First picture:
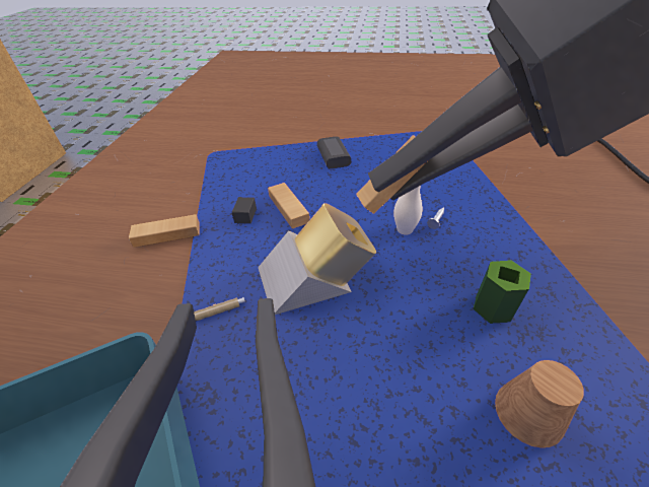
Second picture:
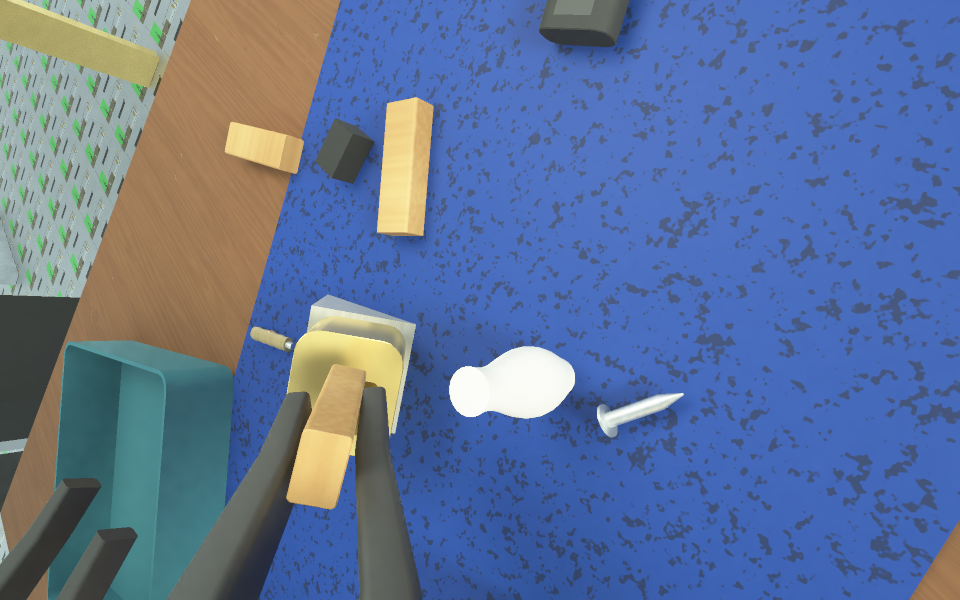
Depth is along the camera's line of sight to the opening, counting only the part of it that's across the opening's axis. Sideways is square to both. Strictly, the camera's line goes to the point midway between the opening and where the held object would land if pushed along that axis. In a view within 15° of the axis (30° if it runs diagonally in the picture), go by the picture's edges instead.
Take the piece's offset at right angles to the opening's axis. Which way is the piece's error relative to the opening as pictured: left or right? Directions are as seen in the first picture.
Left
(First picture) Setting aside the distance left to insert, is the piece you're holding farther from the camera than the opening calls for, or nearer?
Farther
